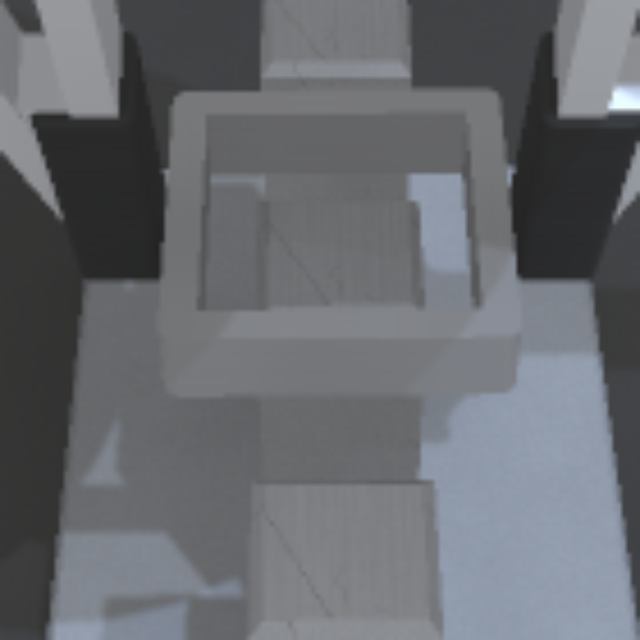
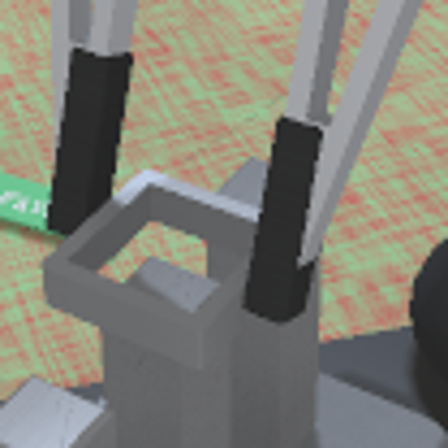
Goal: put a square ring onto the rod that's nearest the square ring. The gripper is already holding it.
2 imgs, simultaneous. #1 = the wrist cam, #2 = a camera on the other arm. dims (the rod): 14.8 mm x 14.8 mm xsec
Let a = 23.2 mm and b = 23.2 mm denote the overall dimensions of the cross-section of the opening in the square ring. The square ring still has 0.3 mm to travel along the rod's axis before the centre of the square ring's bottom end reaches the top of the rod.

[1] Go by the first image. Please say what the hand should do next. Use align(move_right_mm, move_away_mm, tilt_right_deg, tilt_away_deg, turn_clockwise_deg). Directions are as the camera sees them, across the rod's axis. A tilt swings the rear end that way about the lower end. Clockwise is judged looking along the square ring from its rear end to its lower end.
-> align(0.1, 2.1, 0, 0, 0)

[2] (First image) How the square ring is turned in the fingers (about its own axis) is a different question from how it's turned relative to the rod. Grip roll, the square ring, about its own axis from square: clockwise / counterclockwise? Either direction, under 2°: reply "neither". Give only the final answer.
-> neither

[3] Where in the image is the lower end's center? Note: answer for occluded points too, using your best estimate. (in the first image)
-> (338, 267)

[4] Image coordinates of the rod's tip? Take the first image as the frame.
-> (339, 251)

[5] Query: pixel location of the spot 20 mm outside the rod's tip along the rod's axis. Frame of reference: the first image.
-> (338, 83)

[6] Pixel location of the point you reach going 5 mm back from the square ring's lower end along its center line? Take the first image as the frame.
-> (338, 228)

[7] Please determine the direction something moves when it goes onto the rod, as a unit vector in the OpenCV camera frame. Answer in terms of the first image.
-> [0.00, 0.67, 0.74]

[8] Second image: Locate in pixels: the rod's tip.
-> (164, 291)

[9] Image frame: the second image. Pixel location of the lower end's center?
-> (172, 283)

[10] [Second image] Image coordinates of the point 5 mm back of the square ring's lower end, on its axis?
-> (171, 257)

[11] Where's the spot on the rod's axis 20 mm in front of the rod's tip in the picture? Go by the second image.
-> (160, 187)

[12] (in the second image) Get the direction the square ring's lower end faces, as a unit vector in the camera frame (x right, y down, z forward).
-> [0.02, 0.86, 0.51]

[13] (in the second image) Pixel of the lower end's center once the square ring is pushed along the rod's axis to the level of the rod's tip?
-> (172, 284)

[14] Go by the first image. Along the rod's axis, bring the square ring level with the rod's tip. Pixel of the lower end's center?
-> (338, 269)

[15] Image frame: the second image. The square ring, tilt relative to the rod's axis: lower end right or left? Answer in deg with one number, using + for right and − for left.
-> 0.1

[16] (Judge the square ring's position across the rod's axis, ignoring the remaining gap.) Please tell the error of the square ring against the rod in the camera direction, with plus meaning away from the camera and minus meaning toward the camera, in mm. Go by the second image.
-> +1.7 mm
